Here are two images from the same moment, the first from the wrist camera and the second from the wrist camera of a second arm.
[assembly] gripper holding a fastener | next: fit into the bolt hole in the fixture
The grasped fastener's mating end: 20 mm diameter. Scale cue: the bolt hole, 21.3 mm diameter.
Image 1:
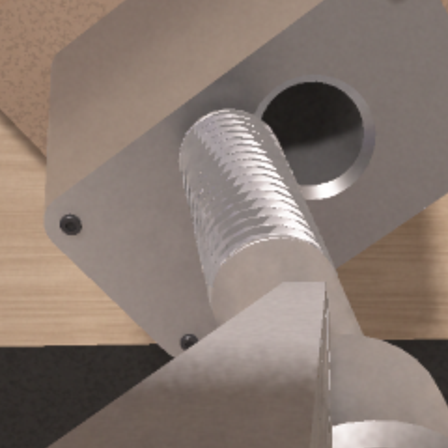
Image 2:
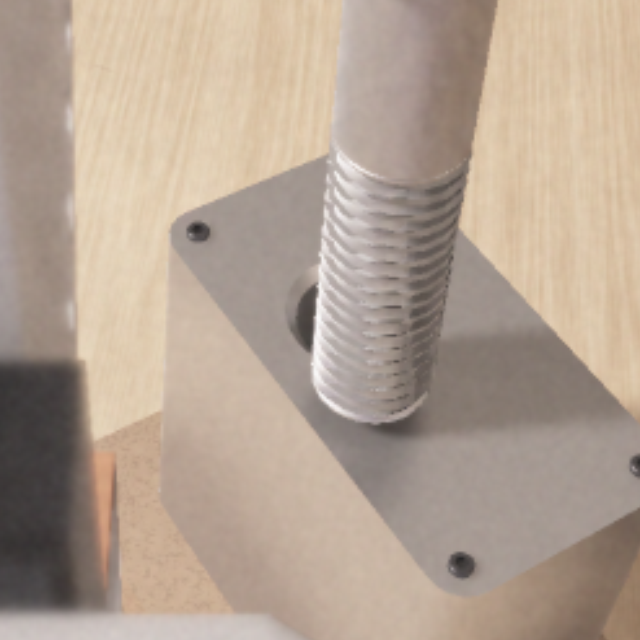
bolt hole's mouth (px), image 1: (313, 139)
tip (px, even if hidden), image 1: (230, 158)
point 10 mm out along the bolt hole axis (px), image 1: (322, 161)
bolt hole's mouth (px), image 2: (359, 312)
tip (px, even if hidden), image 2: (370, 377)
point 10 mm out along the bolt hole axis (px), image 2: (366, 274)
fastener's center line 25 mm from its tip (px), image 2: (384, 273)
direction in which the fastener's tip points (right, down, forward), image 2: [-0.01, 0.67, 0.74]
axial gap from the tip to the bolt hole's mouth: 4 mm
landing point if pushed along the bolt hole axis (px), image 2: (367, 392)
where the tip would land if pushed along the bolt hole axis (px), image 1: (227, 149)
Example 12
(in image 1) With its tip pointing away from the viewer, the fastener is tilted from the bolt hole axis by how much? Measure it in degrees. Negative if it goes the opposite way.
2
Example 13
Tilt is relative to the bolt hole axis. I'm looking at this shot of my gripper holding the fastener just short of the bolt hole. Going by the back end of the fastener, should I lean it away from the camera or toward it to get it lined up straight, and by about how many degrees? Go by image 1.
Away from the camera, 2°
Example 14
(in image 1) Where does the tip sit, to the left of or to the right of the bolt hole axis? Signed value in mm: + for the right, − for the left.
-16
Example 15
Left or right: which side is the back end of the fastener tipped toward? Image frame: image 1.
Right
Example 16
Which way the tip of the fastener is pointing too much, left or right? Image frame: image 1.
It points too much to the left.
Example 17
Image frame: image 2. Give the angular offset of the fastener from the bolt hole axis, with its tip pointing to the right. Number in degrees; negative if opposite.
2
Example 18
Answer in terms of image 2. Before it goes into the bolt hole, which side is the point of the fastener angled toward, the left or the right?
It's angled toward the right.
